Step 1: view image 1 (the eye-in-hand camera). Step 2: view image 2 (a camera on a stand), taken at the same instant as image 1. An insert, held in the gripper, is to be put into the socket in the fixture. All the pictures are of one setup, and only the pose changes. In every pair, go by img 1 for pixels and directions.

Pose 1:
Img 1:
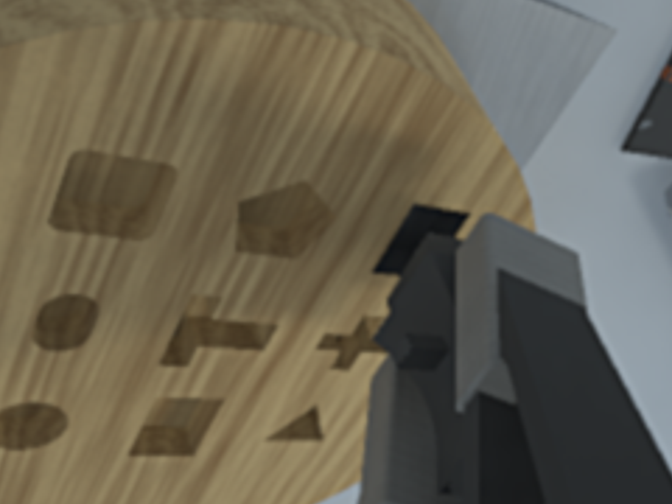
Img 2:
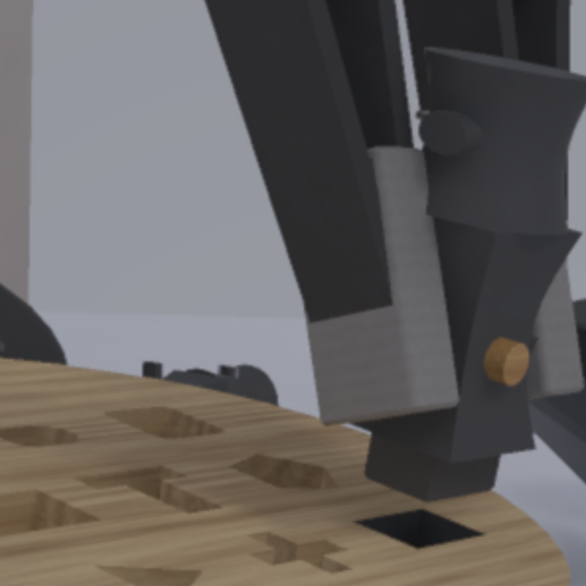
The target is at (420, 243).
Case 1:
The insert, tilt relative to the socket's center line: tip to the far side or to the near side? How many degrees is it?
0.0 degrees
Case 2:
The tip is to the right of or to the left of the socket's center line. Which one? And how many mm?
0.0 mm
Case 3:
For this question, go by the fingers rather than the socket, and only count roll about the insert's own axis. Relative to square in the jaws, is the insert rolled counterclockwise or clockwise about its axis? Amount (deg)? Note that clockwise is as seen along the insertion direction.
0.0 degrees
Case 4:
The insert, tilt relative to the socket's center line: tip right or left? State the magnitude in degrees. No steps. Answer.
0.0 degrees
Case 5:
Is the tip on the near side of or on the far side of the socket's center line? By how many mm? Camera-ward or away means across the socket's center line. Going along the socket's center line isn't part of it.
0.0 mm
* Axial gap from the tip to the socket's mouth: 5.8 mm

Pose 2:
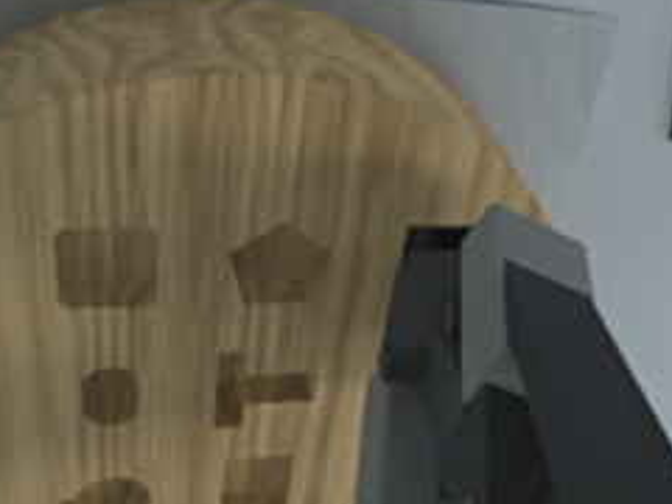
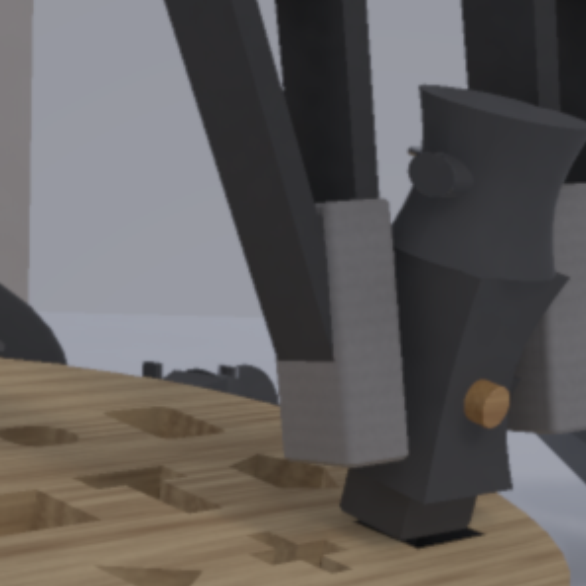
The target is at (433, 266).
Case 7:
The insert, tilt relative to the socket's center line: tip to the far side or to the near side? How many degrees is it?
Near side, 1.3 degrees
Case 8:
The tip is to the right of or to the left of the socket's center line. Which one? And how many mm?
Left, 2.0 mm
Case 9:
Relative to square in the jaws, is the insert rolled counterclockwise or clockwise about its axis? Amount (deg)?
Counterclockwise, 14.7 degrees
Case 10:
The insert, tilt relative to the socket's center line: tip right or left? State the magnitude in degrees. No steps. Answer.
Left, 2.9 degrees
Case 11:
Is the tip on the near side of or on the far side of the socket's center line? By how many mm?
Far side, 2.3 mm
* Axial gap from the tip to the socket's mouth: 1.3 mm

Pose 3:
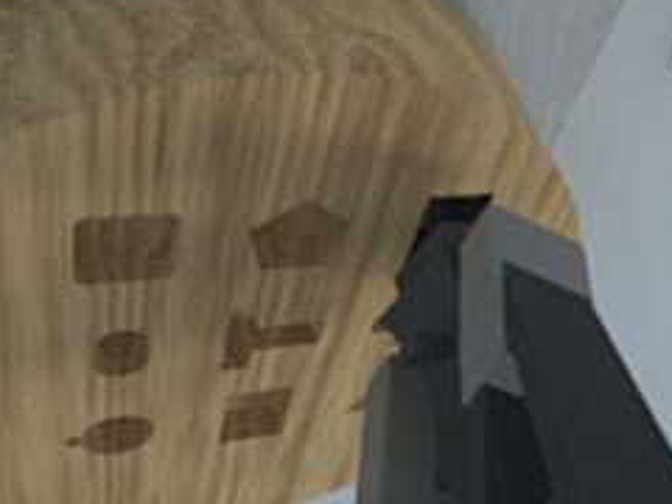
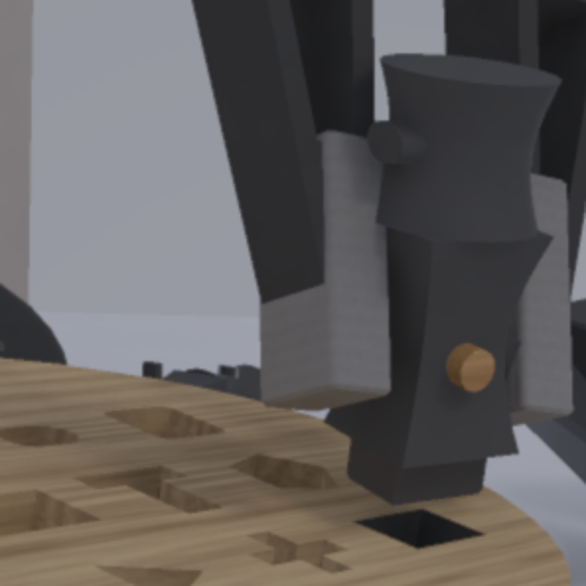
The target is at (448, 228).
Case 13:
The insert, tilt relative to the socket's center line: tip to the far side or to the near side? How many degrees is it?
Near side, 4.5 degrees
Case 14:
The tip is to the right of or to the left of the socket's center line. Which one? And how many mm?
Left, 1.9 mm
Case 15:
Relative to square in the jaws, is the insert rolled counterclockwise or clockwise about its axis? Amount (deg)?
Counterclockwise, 0.2 degrees
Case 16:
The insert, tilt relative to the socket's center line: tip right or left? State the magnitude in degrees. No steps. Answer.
Right, 2.8 degrees
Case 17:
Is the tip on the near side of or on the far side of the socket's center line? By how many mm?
Near side, 1.7 mm
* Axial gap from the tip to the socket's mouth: 4.7 mm

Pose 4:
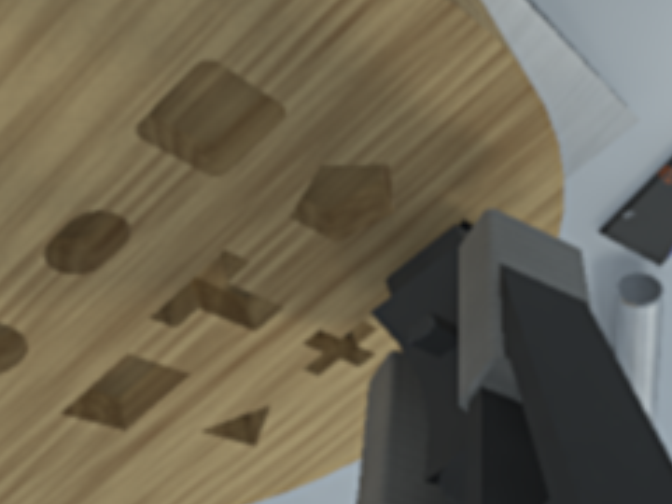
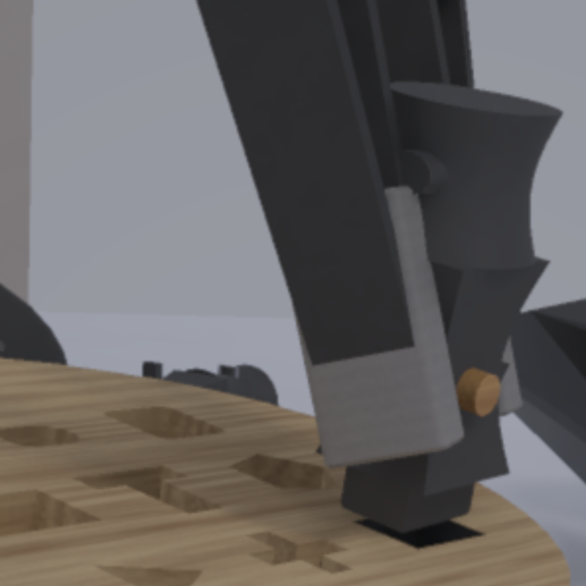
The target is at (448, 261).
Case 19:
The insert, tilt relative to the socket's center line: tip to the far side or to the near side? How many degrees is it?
Near side, 1.2 degrees
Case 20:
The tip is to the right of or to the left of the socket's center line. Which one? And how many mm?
Left, 1.2 mm
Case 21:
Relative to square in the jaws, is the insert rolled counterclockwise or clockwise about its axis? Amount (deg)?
Clockwise, 19.6 degrees
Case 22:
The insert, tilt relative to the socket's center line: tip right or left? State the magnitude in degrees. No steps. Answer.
Right, 2.3 degrees
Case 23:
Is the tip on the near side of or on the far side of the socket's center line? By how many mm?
Near side, 2.5 mm
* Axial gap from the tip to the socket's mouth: 1.3 mm

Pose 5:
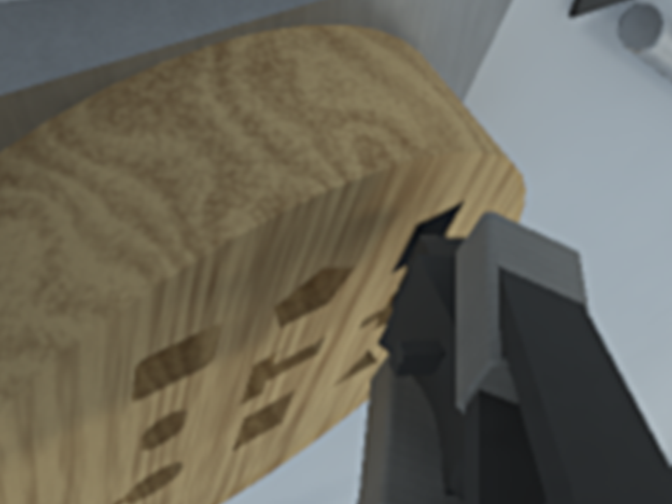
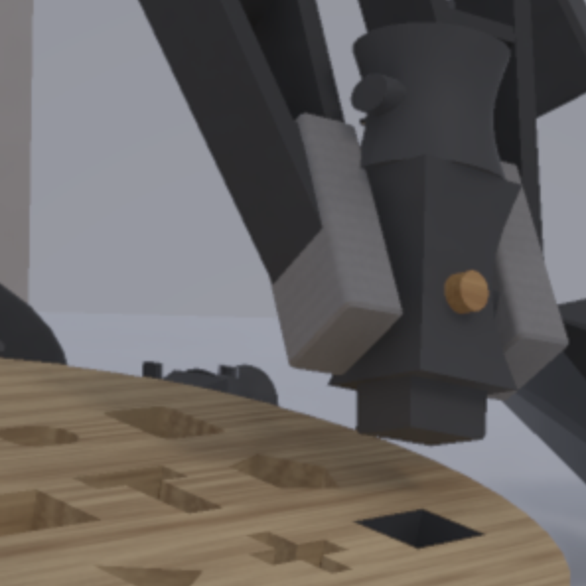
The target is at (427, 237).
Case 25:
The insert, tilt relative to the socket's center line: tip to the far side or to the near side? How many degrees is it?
Far side, 23.0 degrees
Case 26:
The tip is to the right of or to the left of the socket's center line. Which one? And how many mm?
Left, 2.2 mm
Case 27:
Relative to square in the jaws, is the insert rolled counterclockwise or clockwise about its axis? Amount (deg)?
Counterclockwise, 8.4 degrees
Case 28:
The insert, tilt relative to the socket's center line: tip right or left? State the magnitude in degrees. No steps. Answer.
Right, 9.7 degrees
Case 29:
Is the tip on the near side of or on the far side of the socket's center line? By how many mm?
Near side, 12.6 mm
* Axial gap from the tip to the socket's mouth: 8.5 mm
